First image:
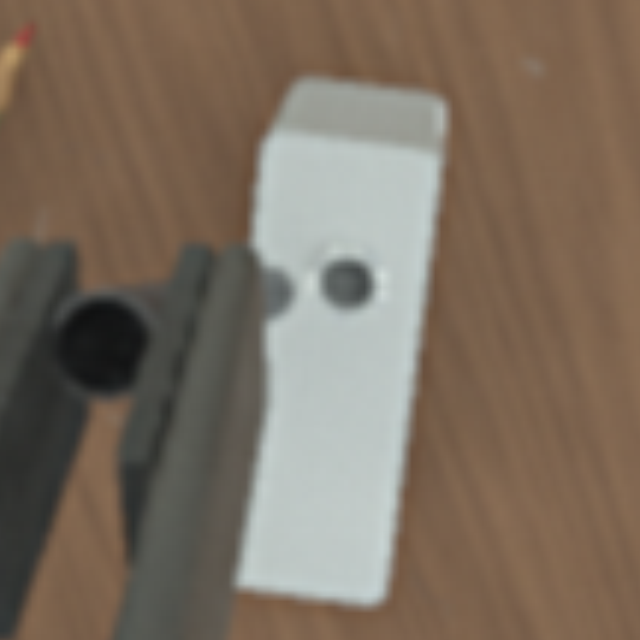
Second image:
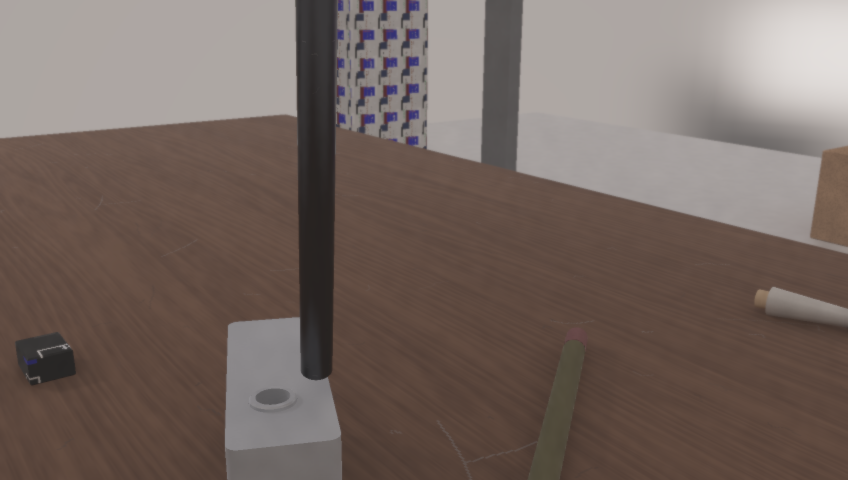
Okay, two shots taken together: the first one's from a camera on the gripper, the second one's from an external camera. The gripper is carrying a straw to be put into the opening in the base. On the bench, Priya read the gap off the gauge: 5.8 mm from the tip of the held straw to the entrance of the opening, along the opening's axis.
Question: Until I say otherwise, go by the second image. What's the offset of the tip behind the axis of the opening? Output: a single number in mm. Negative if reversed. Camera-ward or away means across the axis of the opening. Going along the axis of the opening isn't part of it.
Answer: 1
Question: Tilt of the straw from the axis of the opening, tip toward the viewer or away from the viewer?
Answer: away
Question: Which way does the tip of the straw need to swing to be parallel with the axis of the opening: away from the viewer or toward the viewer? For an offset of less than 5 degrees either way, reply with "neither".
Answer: toward
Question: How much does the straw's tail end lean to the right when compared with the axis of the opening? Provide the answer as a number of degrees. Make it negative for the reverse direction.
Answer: 0.9
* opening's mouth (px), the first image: [347, 284]
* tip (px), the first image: [268, 292]
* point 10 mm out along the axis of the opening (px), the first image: [341, 306]
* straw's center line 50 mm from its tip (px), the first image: [231, 304]
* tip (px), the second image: [316, 369]
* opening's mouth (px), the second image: [272, 396]
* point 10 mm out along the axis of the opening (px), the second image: [270, 359]
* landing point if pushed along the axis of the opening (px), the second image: [317, 390]
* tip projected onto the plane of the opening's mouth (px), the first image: [272, 279]
